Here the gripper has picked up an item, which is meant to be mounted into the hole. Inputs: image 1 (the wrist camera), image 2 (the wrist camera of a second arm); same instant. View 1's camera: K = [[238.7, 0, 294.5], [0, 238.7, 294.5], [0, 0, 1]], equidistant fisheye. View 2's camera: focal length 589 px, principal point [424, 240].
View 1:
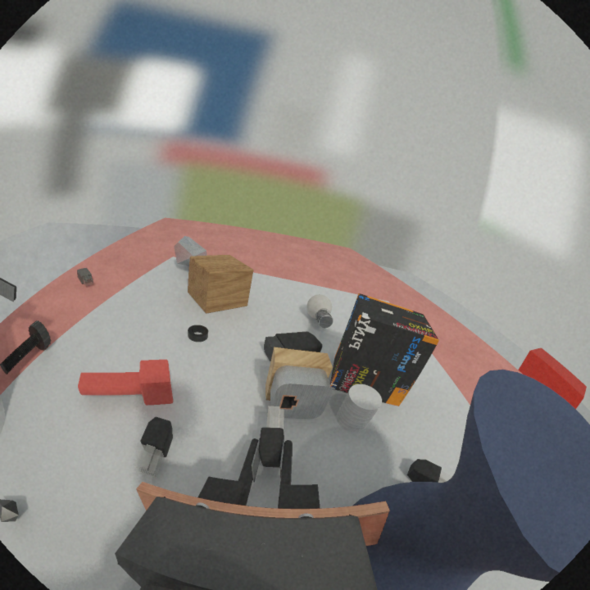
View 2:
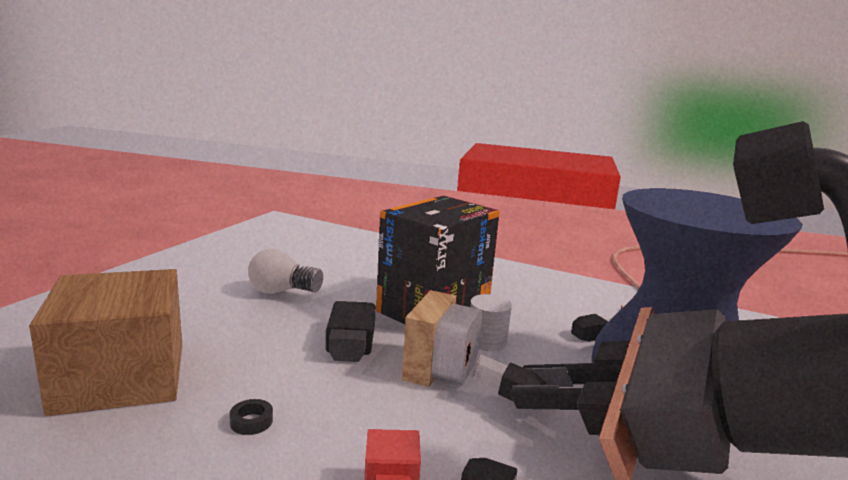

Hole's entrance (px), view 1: [287, 402]
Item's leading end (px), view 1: [274, 410]
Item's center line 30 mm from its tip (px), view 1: [271, 456]
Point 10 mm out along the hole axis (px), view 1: [289, 414]
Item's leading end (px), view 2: [476, 366]
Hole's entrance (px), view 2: [467, 354]
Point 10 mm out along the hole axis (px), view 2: [486, 358]
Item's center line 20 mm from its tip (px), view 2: [512, 382]
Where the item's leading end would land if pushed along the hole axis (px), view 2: [463, 362]
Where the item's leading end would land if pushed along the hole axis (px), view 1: [274, 402]

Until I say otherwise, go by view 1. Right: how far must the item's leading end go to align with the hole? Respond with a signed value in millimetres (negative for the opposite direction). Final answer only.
8

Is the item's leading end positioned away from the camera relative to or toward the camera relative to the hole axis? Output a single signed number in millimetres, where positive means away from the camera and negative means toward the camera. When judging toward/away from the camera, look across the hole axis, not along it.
-1

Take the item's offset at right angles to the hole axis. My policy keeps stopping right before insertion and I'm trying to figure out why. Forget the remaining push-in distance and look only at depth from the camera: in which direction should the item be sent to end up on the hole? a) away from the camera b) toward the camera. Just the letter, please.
a

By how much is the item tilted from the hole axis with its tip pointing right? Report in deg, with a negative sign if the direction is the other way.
7.1

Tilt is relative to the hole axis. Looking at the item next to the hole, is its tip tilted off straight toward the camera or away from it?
Its tip is tilted off toward the camera.

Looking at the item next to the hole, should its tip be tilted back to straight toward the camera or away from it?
Its tip should be tilted back away from the camera.

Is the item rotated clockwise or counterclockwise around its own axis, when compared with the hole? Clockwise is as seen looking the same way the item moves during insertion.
Counterclockwise

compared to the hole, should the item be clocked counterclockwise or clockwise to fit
clockwise

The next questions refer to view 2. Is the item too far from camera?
No

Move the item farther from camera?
Yes
